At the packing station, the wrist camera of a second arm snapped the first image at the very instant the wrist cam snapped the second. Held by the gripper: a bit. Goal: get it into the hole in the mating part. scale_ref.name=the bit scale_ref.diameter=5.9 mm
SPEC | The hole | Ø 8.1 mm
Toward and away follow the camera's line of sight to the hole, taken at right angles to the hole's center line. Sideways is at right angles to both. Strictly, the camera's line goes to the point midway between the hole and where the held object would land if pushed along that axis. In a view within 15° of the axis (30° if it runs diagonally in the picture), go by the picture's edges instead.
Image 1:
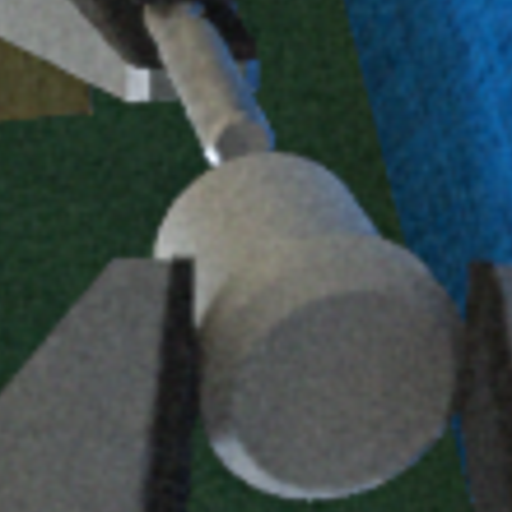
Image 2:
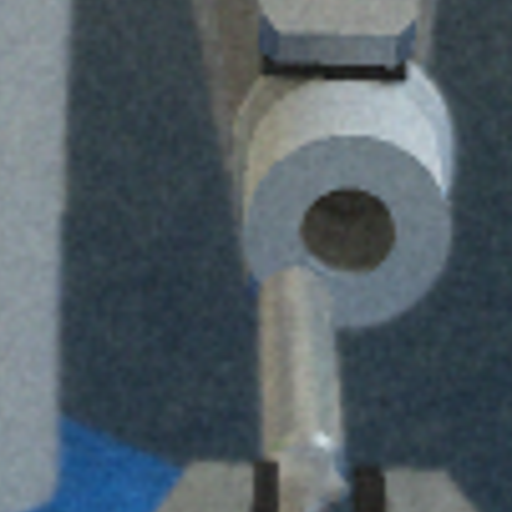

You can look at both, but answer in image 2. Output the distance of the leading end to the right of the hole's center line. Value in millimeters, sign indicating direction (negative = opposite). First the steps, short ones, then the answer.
Leading end at [293, 297], hole at [347, 233]
Gap along the axis ≈ 11.2 mm
Pushed straight in, it lands at [293, 246]
Its miss has a component of 54.0 px left
Scale that way ≈ 11.77 px/mm
Offset = 54.0 / 11.77 = 4.6 mm
So: -4.6

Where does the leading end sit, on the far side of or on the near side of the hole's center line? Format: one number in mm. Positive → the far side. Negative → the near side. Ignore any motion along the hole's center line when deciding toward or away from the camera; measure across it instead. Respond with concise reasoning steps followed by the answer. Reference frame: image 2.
Image 2: leading end at [293, 297], hole at [347, 233]
Image 1: leading end at [241, 146], hole at [259, 251]
Let g be the gap along the axis, d the offset away from image 2's camera, and s the offset to the right in image 2
s ≈ -4.6 mm
In image 2 it looks 4.8 mm out along the axis: 0.36 g + 0.93 d + 0.03 s = 4.8
In image 1 it looks 8.5 mm out along the axis: 0.5 g - 0.47 d - 0.73 s = 8.5
Solving: g = 11.2 mm, d = 1.0 mm
So: 1.0

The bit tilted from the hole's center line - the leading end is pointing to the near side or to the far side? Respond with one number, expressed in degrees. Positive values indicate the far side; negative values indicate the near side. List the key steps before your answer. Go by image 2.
Leading end at [293, 297]
30 mm back along its center line: [305, 487]
If it were straight, that would be at [294, 464]
The difference has a component of 24.4 px to the far side
At about 12.7 px/mm, that's 24.4 / 12.7 = 1.9 mm
Its rear end leans asin(1.9 / 30) = 4° that way, so its leading end points to the near side
So: -4
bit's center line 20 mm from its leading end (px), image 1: [201, 69]
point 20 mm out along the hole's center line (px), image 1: [202, 155]
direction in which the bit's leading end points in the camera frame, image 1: [0.19, 0.47, -0.86]
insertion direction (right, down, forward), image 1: [0.25, 0.49, -0.83]
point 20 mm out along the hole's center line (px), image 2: [353, 327]
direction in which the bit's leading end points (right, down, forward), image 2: [0.00, -0.57, 0.82]
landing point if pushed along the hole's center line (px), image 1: [276, 200]
